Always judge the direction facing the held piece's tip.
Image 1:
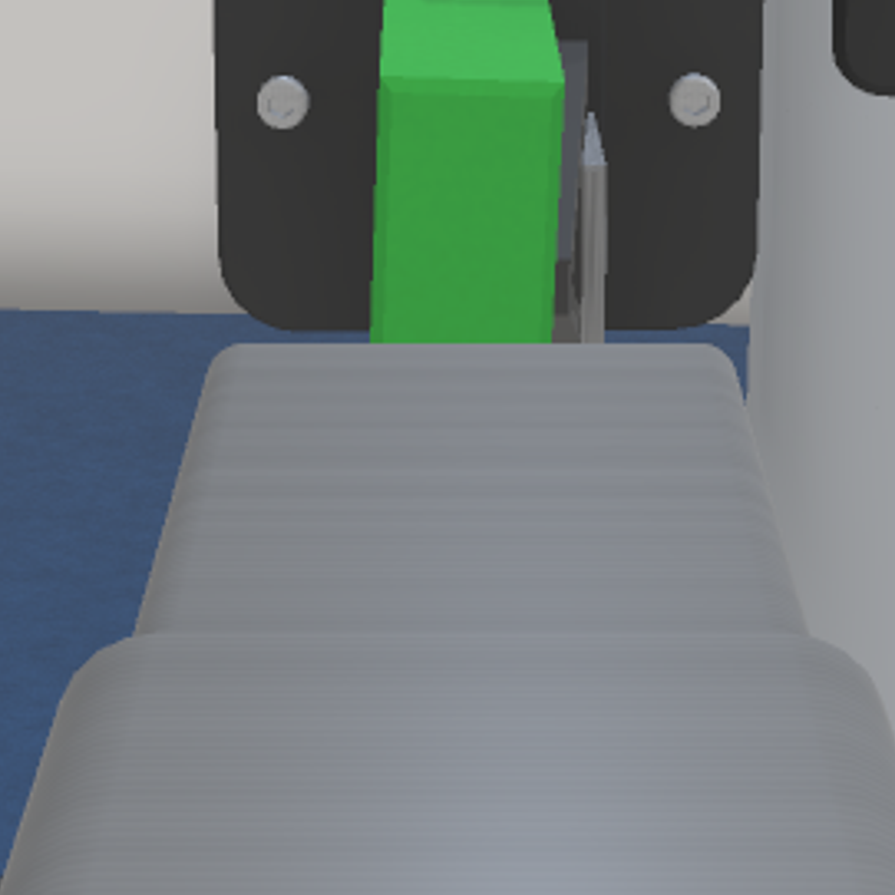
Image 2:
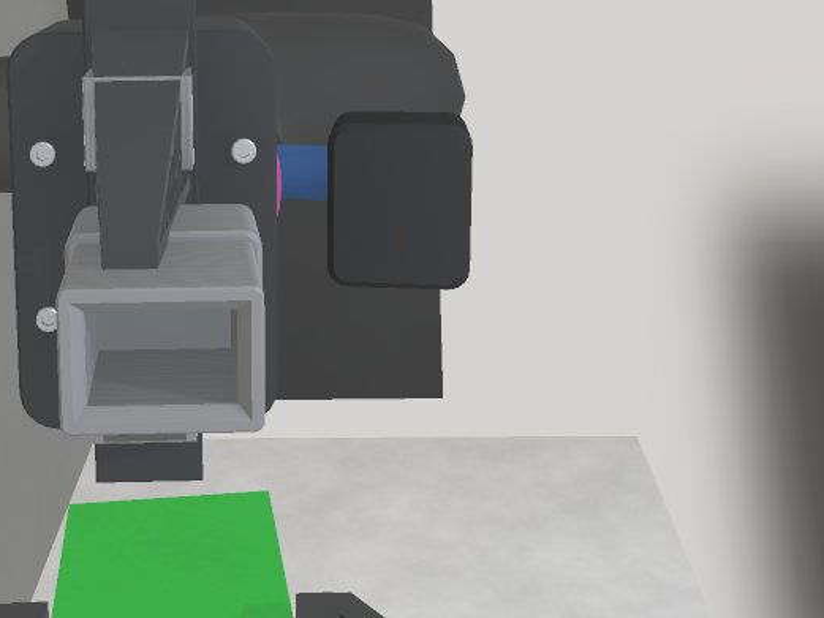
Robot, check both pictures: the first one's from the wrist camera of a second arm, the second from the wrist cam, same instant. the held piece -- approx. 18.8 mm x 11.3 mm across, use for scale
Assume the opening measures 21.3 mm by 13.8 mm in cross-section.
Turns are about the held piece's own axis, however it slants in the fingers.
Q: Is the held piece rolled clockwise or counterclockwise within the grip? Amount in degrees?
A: Clockwise, 2.3 degrees

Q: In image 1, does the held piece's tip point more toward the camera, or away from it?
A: Toward

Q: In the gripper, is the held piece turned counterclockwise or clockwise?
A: Clockwise
